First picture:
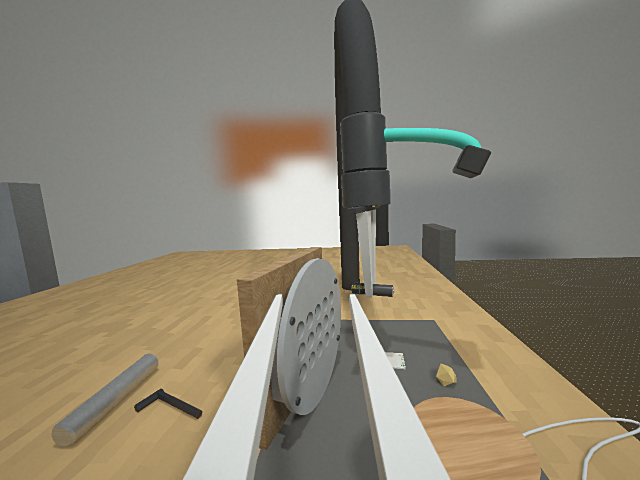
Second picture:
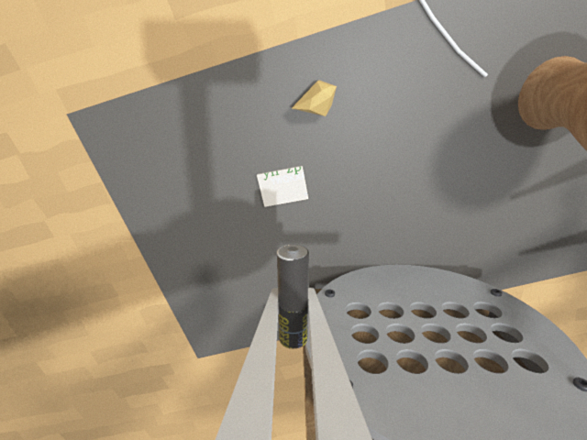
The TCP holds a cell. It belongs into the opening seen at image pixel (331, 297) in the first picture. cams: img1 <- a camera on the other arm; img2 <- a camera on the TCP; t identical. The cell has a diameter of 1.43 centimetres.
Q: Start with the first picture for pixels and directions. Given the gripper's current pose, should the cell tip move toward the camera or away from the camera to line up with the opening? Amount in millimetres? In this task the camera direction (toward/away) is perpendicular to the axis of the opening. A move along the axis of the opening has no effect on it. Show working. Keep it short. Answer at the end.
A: The first picture: tip at (352, 288), opening at (331, 297)
The second picture: tip at (293, 338), opening at (372, 361)
Let g be the gap along the axis, d the offset away from the first picture's camera, and s the offset downward in the first picture
s ≈ -14.1 mm
In the first picture it looks 26.7 mm out along the axis: 0.95 g + 0.32 d + 0.01 s = 26.7
In the second picture it looks -39.3 mm across the axis (right is positive): -1.0 d + 0.05 s = -39.3
Solving: g = 15.3 mm, d = 38.6 mm
=> toward, 38.6 mm
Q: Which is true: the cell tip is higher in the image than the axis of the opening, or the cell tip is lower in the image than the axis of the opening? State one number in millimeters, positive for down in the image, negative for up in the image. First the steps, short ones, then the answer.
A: Tip at (352, 288), opening at (331, 297)
Gap along the axis ≈ 15.1 mm
Pushed straight in, it lands at (341, 287)
Its miss has a component of 11.6 px up in the image
Scale that way ≈ 0.82 px/mm
Offset = 11.6 / 0.82 = 14.1 mm
=> -14.1
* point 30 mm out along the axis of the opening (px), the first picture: (356, 300)
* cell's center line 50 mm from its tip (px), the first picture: (393, 291)
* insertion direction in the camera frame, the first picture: [-0.92, -0.01, 0.39]
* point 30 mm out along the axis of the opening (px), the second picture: (378, 315)
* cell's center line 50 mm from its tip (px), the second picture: (292, 251)
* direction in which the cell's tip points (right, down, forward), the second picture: [0.00, 0.92, 0.40]
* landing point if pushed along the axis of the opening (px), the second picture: (293, 361)
